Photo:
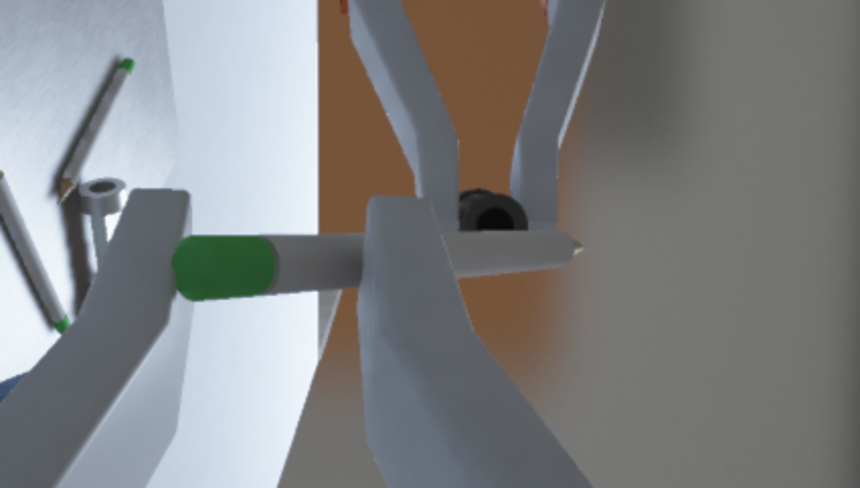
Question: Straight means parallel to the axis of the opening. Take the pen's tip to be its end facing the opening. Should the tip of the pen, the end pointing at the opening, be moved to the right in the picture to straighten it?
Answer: No
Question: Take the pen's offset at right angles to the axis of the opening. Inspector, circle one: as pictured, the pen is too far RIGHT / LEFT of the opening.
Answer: Right
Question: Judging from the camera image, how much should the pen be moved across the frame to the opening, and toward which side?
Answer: 18.7 mm toward the left
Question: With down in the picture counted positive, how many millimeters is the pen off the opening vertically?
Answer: 4.2 mm
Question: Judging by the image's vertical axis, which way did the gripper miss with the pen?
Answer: Down
